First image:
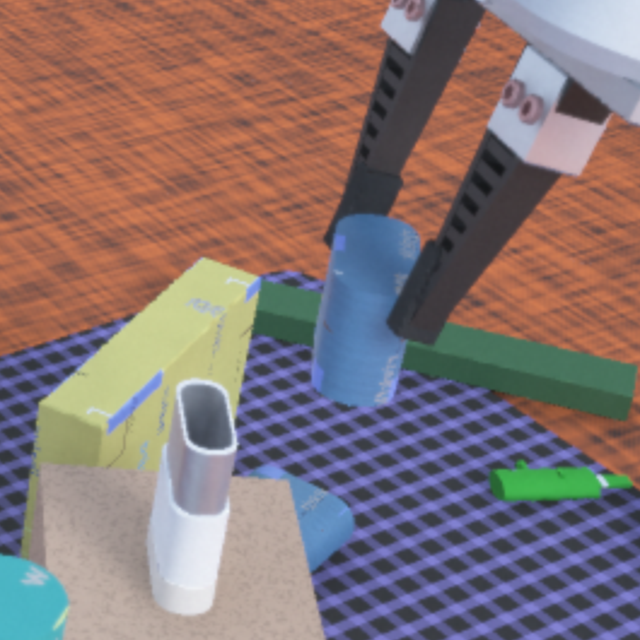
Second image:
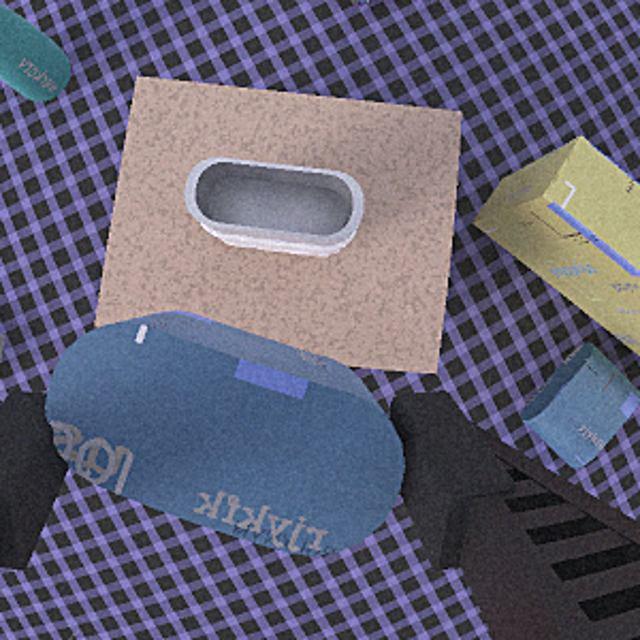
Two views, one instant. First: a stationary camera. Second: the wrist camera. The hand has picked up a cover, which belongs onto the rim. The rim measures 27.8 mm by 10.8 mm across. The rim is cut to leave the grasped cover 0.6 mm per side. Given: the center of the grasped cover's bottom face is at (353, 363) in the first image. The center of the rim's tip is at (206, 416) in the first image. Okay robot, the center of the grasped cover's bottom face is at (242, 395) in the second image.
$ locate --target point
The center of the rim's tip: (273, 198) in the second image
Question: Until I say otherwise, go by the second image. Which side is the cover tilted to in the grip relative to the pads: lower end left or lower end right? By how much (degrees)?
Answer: Right, 5 degrees

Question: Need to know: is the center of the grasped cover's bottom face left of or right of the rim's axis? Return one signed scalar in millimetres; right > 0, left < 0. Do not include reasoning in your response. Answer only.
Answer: -3.6

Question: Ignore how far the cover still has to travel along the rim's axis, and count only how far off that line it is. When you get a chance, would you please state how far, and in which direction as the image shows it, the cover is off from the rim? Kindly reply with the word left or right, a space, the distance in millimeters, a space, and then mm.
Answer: left 3.6 mm

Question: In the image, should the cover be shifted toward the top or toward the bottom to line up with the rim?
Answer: Toward the top

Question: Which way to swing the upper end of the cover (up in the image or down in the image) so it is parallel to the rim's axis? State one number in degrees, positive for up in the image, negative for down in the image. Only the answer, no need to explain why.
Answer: 0

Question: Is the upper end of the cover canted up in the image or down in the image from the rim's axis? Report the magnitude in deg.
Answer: 0 degrees

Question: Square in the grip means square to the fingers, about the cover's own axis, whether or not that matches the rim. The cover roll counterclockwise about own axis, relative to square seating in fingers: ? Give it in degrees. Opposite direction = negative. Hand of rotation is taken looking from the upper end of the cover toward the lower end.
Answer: -19

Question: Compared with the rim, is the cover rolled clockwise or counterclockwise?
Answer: Clockwise

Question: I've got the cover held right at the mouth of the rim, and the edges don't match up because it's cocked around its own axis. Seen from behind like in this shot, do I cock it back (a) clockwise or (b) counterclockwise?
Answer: b
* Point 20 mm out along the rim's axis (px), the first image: (220, 337)
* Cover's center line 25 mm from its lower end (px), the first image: (376, 259)
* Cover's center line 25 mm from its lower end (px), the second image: (222, 441)
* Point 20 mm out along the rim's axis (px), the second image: (267, 179)
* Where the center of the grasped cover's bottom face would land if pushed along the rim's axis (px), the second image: (251, 378)
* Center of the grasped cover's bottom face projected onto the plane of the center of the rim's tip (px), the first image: (339, 424)
